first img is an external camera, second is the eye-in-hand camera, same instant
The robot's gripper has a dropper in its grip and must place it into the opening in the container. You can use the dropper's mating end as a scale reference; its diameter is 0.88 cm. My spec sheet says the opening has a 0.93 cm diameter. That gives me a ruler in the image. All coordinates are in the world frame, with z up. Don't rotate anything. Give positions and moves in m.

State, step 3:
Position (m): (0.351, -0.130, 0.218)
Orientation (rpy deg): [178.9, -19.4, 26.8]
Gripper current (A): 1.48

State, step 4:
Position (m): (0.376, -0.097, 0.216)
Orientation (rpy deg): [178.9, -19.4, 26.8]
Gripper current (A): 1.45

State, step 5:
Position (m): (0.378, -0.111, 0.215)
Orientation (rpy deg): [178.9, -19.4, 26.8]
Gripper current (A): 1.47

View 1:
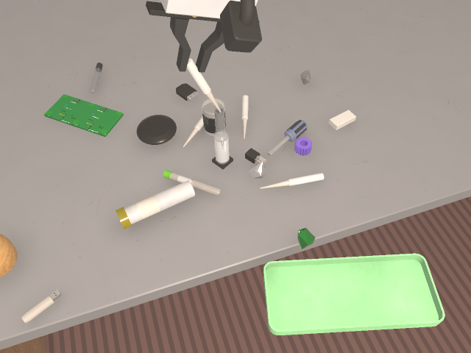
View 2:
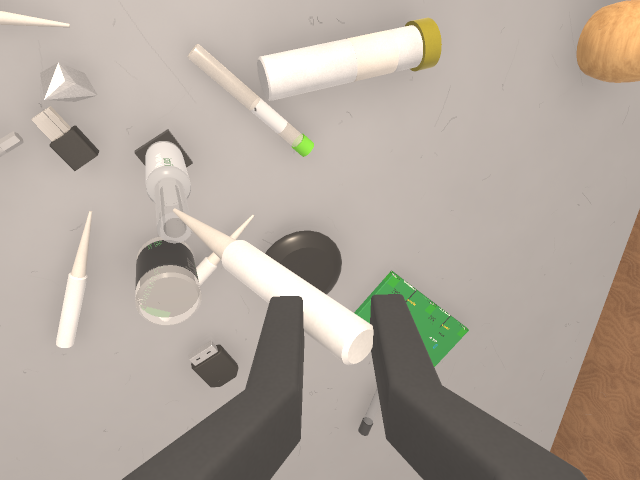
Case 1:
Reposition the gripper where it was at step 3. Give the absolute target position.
(0.351, -0.130, 0.218)
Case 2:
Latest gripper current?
1.47 A
